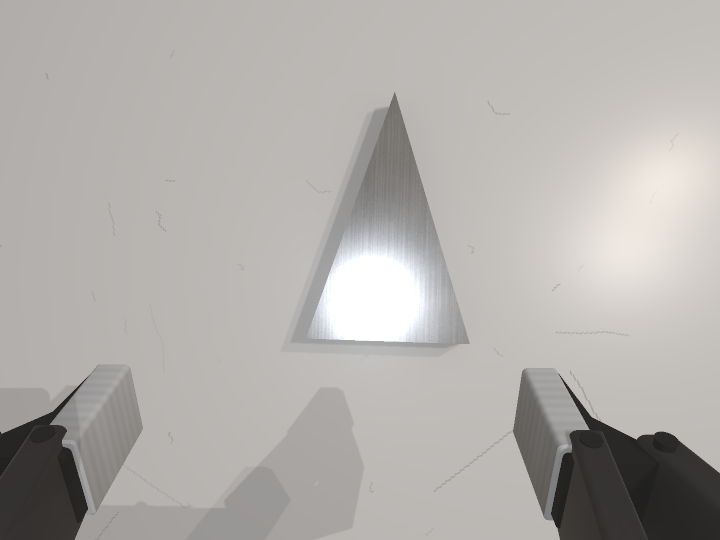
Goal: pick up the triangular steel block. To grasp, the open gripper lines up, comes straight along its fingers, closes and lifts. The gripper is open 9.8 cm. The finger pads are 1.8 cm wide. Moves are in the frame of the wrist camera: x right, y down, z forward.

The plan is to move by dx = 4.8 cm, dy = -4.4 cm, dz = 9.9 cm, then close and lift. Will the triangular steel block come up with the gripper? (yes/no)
no

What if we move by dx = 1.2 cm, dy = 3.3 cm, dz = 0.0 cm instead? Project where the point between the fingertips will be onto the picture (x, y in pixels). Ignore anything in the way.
(374, 526)

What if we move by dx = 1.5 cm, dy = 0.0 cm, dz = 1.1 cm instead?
(382, 390)
